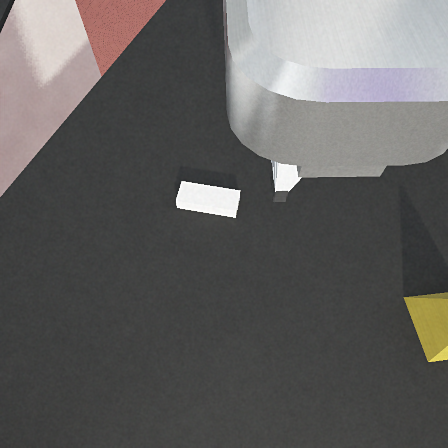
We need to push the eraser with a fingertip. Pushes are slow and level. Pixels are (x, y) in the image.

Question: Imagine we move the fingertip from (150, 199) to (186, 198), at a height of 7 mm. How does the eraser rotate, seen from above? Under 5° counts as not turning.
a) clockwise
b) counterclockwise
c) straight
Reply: c
